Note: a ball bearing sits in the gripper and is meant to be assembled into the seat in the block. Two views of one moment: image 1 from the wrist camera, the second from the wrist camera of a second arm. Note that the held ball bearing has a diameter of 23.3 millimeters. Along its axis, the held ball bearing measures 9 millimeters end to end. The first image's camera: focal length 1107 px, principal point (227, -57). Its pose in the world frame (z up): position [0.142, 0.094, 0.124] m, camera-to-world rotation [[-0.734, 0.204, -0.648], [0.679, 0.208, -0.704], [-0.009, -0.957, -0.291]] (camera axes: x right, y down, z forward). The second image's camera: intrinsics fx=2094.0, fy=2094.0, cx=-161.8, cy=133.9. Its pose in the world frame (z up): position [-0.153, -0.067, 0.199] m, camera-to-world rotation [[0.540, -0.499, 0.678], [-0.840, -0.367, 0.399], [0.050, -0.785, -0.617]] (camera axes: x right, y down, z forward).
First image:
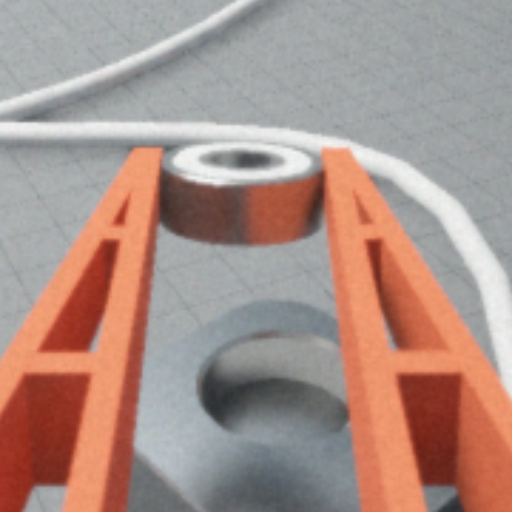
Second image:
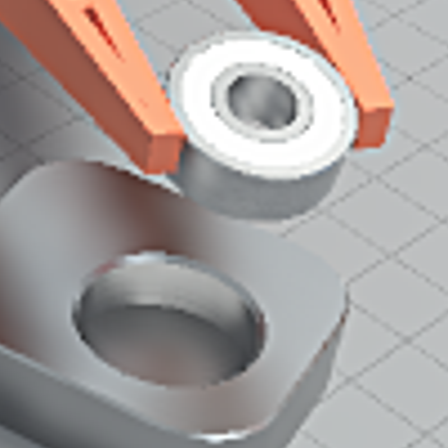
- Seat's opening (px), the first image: (281, 383)
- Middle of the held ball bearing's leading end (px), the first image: (241, 219)
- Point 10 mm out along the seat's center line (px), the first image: (281, 326)
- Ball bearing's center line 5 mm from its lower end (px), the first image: (242, 184)
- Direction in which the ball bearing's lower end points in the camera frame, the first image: [-0.02, 1.00, 0.06]
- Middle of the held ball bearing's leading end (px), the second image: (245, 145)
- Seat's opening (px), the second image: (168, 318)
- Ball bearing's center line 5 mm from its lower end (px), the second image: (255, 120)
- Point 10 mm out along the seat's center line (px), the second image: (180, 261)
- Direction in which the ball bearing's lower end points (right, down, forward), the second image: [-0.08, 0.62, 0.78]
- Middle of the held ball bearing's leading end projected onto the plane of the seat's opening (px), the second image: (209, 311)
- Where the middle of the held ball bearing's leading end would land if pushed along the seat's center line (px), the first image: (242, 384)
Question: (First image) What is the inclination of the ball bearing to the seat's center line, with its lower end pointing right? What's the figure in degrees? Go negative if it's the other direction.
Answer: -1
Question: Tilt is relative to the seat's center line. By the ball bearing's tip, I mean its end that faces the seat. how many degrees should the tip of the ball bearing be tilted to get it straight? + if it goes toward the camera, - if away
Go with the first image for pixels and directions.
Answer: -13°
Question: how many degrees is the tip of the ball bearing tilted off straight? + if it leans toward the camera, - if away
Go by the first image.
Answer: +13°
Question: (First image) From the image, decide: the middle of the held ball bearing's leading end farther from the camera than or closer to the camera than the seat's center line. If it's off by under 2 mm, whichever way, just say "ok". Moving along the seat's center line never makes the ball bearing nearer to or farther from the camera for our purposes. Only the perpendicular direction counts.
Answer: ok
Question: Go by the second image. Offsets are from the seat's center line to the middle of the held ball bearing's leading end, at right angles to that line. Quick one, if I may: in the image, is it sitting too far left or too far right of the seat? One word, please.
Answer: right
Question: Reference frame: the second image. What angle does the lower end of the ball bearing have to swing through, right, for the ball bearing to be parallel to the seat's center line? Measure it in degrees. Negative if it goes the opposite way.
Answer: 5
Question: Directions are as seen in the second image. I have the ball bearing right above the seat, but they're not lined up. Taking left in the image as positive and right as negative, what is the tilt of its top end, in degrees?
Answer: -5°
